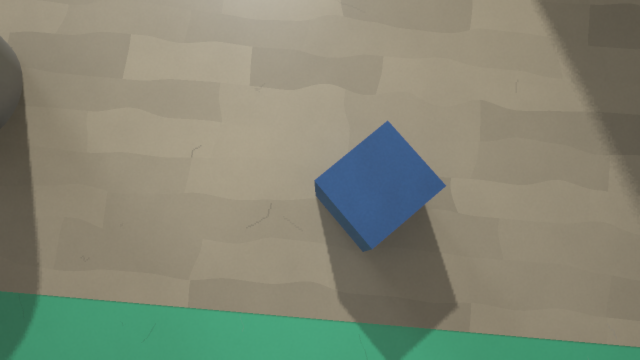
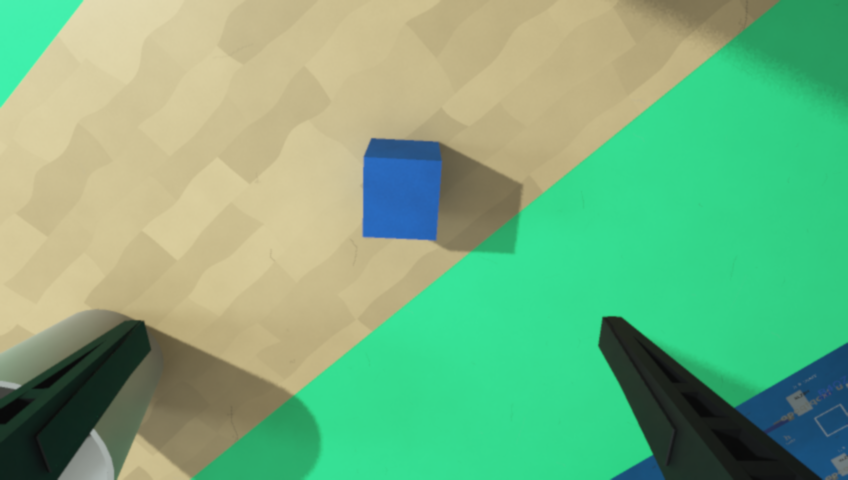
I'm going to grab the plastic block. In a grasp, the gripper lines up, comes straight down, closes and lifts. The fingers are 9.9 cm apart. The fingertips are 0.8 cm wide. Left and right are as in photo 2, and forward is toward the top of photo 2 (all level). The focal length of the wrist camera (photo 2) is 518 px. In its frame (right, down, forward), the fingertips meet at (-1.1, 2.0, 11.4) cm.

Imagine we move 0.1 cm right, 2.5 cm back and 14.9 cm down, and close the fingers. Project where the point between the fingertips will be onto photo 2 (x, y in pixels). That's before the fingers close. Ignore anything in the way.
(401, 212)

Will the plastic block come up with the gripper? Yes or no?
Yes

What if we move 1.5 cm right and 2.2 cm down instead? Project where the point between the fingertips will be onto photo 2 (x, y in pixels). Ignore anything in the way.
(438, 285)

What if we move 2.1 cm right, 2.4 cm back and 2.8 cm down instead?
(460, 351)
